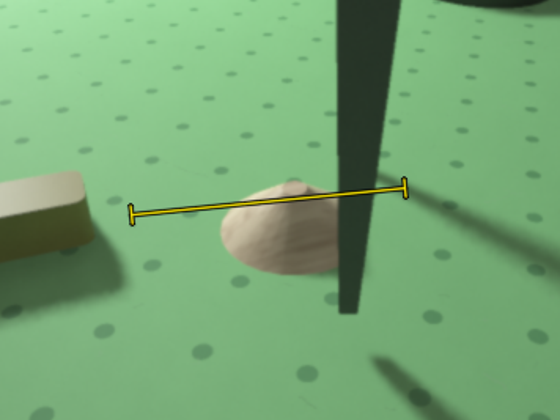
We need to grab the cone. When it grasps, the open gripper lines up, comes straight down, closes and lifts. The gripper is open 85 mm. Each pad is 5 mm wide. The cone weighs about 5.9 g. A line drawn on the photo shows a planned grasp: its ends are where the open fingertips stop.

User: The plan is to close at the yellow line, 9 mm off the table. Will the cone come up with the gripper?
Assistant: No
